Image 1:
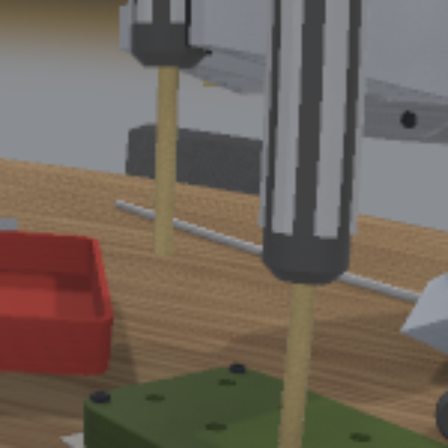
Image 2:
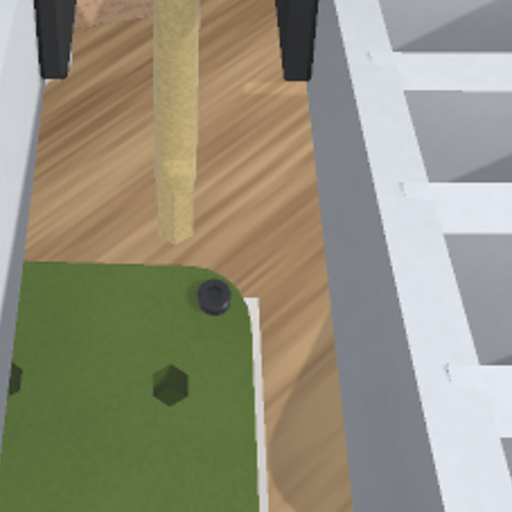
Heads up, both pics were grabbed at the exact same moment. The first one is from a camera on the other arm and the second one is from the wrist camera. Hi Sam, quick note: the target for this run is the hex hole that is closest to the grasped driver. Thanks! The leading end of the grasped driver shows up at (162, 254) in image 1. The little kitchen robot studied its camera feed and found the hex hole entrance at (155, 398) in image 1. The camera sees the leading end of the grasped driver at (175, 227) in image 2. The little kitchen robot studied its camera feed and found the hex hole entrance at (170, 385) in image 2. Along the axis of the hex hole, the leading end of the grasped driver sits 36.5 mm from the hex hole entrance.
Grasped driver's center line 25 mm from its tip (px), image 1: (166, 151)
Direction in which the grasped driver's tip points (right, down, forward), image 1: [-0.02, 0.95, 0.32]
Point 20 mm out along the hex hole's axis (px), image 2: (170, 298)
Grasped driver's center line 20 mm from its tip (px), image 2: (175, 115)
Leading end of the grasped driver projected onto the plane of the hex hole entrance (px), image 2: (174, 394)
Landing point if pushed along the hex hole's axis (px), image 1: (157, 396)
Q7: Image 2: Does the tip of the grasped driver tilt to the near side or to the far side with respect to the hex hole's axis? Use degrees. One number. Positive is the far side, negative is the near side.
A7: 0
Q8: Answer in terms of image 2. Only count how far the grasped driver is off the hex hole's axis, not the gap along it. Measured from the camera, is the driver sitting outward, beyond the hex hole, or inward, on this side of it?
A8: Inward
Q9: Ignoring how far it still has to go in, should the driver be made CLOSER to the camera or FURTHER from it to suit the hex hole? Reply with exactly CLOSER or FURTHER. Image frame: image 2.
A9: FURTHER
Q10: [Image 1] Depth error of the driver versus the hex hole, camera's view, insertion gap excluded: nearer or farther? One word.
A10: farther
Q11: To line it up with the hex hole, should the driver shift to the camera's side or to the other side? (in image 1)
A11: the camera's side
